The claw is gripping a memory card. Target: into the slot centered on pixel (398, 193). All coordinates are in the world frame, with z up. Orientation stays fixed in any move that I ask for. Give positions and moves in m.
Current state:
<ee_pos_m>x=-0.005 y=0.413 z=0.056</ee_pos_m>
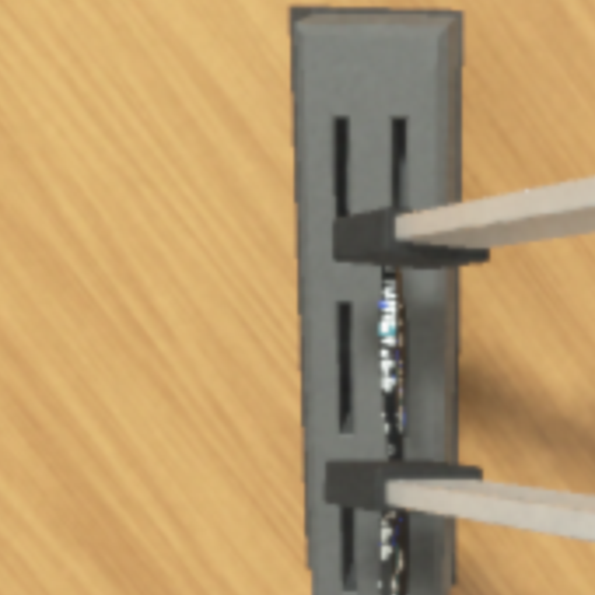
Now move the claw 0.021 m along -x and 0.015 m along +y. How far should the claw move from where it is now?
x=-0.021 y=0.015 z=0.000
